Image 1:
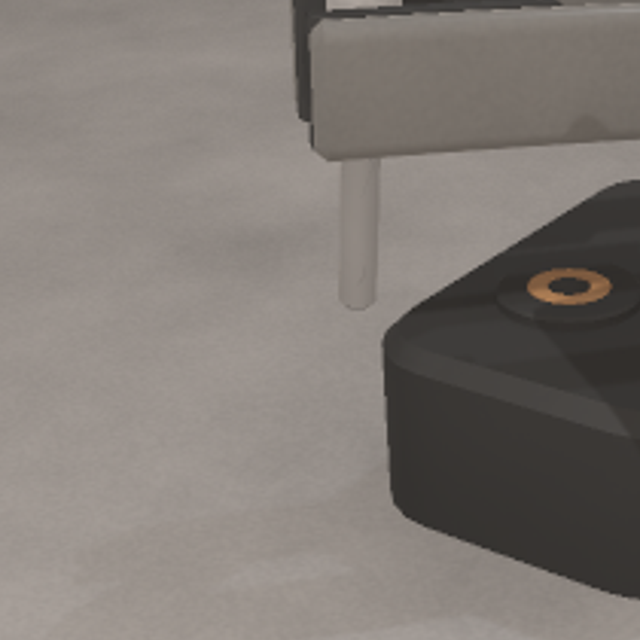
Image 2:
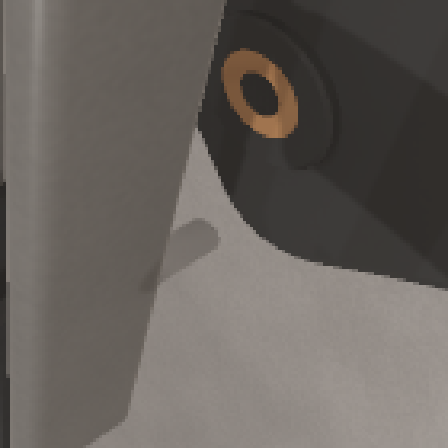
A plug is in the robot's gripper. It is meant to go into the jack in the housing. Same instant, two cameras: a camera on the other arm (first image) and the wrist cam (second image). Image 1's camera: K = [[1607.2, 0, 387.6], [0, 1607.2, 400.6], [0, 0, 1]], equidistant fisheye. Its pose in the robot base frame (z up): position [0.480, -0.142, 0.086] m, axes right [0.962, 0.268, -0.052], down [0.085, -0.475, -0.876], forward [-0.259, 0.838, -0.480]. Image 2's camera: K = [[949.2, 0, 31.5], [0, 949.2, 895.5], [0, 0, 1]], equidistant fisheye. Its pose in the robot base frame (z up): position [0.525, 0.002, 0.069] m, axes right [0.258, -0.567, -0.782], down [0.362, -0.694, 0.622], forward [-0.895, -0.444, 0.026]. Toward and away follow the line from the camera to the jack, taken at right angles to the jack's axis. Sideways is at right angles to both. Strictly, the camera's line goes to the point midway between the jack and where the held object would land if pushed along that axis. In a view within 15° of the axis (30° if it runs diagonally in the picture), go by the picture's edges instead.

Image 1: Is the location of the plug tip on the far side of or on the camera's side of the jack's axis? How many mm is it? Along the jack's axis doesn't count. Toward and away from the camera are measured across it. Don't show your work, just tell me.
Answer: 3 mm to the camera's side
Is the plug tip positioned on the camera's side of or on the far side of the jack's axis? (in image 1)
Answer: Camera's side
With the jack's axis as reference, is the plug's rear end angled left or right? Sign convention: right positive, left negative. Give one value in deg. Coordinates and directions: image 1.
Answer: 5
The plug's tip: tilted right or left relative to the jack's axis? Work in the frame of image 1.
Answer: Left
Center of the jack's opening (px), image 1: (569, 286)
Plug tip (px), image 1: (357, 303)
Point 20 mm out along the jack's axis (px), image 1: (568, 108)
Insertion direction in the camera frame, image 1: [0.05, 0.88, 0.48]
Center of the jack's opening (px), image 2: (259, 94)
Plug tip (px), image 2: (208, 231)
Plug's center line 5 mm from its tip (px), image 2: (175, 251)
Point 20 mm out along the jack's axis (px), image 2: (78, 181)
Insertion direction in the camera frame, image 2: [0.78, -0.62, -0.03]
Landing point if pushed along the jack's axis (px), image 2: (210, 230)
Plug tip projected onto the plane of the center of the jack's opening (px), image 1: (357, 306)
